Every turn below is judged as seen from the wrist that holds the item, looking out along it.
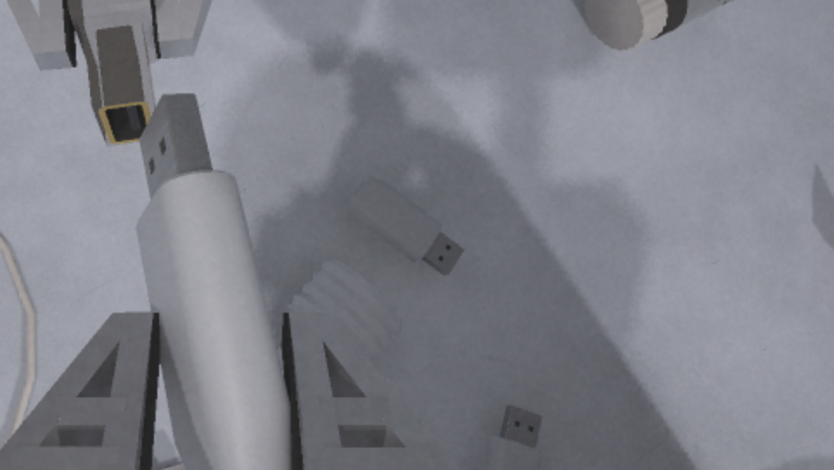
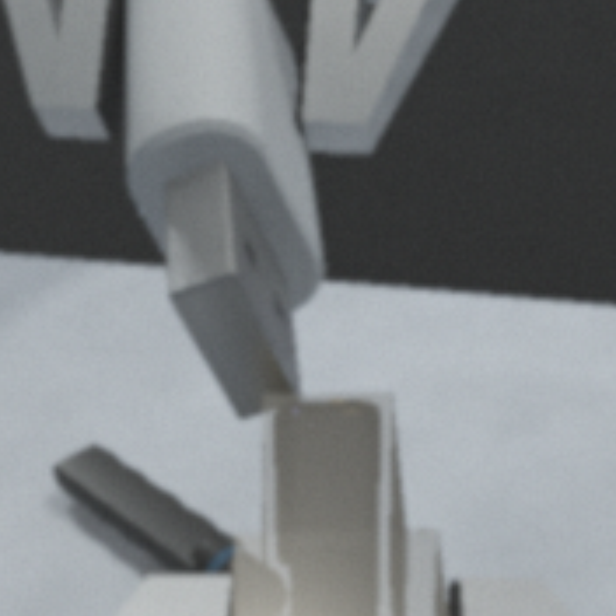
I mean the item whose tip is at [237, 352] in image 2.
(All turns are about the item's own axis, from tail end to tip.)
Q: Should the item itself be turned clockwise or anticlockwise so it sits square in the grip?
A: anticlockwise
